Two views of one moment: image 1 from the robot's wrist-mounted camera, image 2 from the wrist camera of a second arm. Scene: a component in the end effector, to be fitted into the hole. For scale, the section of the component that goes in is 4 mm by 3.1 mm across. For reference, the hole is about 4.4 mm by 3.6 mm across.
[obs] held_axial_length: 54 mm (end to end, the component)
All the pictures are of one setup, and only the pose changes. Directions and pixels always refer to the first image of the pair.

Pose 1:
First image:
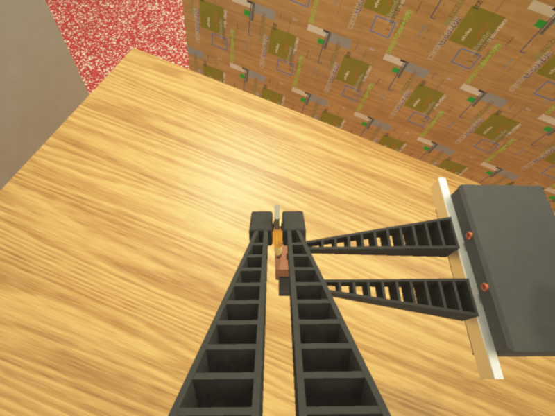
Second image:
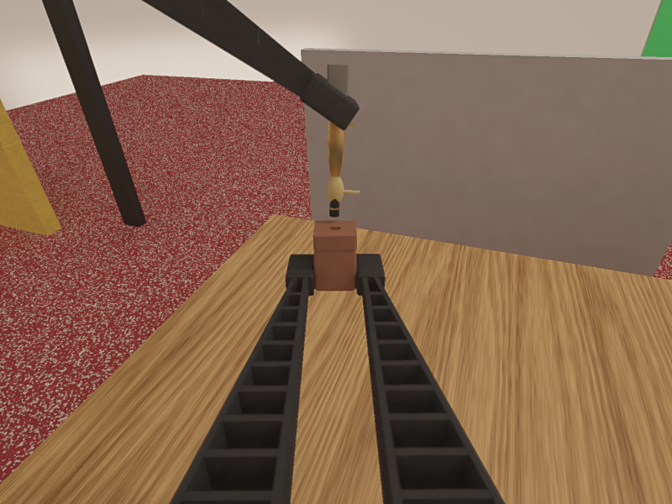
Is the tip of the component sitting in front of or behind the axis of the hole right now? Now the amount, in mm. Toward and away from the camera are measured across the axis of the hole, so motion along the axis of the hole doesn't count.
0.6 mm in front

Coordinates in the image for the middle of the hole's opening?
[288, 256]

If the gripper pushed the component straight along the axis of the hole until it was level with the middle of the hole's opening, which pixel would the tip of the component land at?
[278, 257]

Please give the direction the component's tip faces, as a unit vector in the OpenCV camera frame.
[0.01, 0.49, 0.87]

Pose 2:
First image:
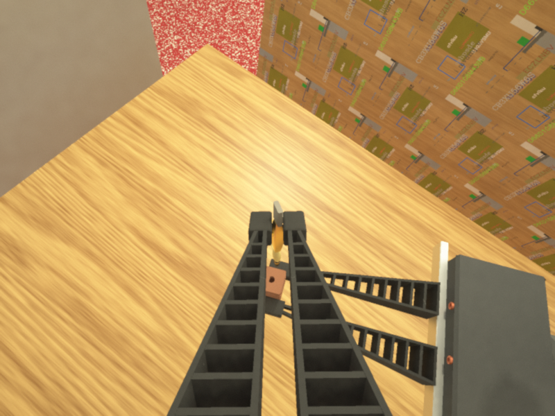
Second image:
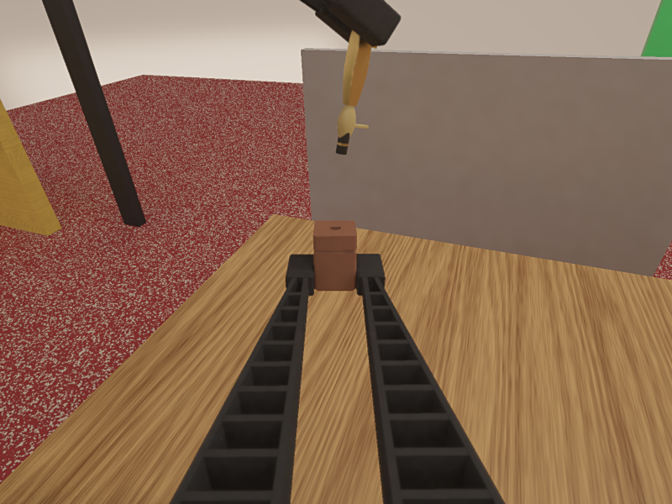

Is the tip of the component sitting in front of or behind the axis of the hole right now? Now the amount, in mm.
1.2 mm behind

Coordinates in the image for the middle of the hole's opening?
[271, 279]

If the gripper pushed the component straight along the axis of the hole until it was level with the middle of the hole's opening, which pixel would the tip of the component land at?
[276, 277]

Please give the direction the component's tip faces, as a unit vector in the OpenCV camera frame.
[-0.02, 0.61, 0.79]

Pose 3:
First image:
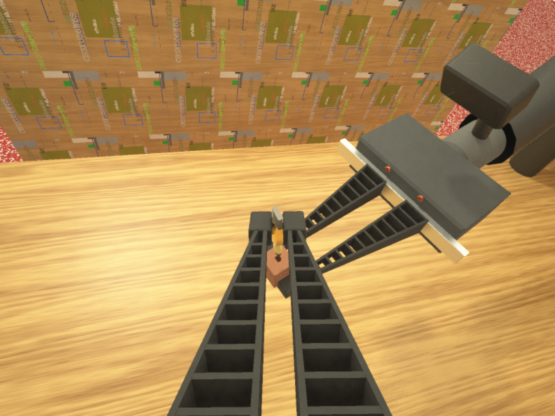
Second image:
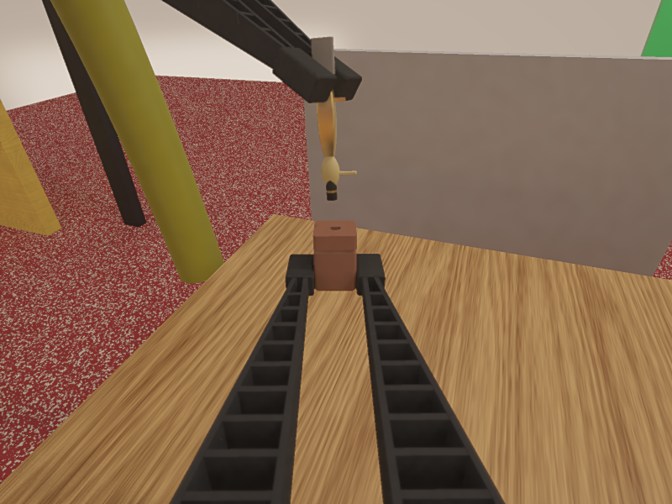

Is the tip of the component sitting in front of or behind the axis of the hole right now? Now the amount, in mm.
1.5 mm in front

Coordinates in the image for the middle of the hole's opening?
[277, 258]

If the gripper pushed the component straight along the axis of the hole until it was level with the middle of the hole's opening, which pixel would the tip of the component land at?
[277, 261]

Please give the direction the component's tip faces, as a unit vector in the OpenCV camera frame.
[0.00, 0.47, 0.89]

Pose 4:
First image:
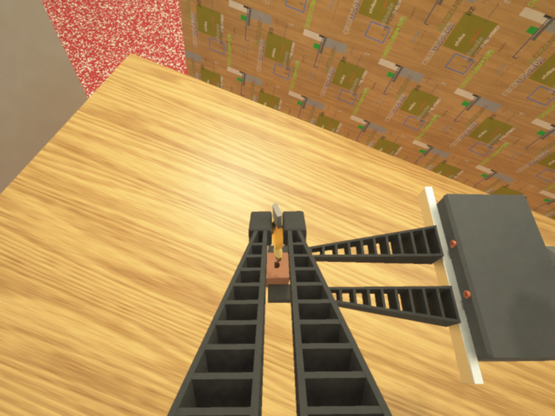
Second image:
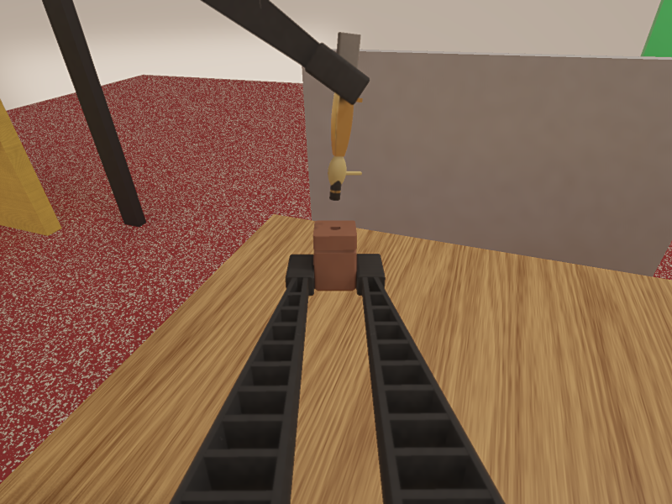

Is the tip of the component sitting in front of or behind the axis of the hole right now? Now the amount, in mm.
0.1 mm in front

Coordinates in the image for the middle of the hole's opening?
[276, 265]

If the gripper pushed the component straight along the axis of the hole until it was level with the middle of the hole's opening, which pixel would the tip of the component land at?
[278, 265]

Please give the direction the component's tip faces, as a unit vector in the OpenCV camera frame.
[0.01, 0.54, 0.84]

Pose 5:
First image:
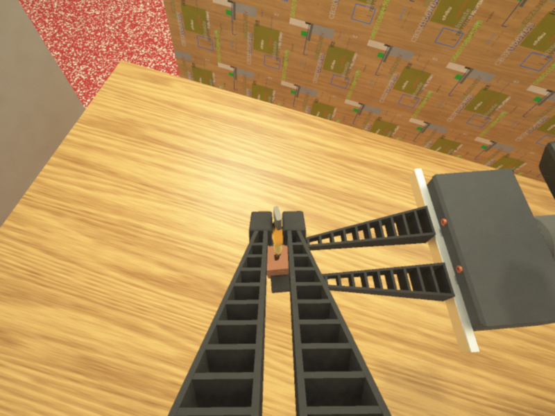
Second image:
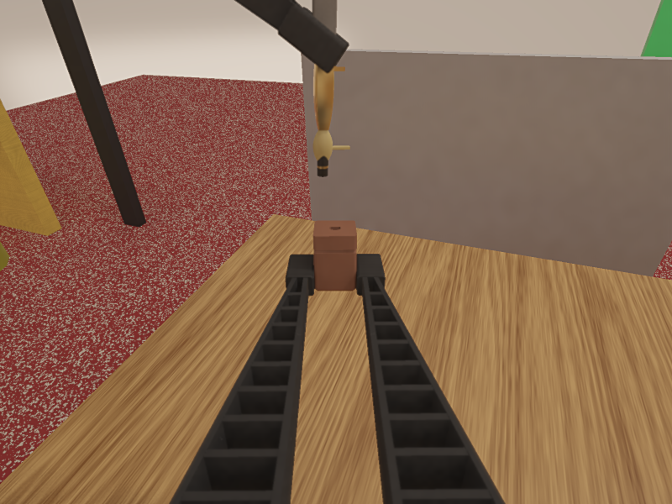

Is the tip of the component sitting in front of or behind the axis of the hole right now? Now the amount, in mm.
4.6 mm in front

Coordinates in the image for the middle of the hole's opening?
[276, 257]

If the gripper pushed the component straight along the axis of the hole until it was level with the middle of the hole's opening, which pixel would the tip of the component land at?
[279, 263]

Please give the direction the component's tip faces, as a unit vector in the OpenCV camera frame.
[0.00, 0.47, 0.89]
